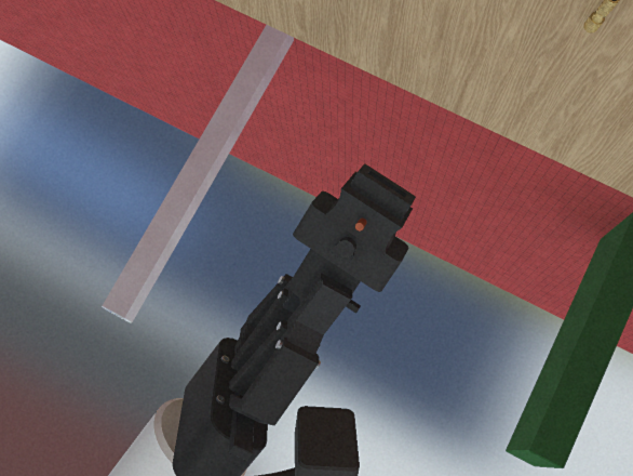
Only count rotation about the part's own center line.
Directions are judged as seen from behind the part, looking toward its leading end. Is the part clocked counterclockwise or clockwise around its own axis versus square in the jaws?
counterclockwise
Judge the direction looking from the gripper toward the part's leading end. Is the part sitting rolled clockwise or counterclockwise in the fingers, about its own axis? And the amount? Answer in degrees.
counterclockwise, 19°
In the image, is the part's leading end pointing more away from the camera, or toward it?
toward
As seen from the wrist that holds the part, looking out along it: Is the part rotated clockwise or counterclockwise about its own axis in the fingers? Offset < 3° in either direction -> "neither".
counterclockwise
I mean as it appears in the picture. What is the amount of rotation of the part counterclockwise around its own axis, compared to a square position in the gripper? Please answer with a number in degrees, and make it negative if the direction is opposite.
-19
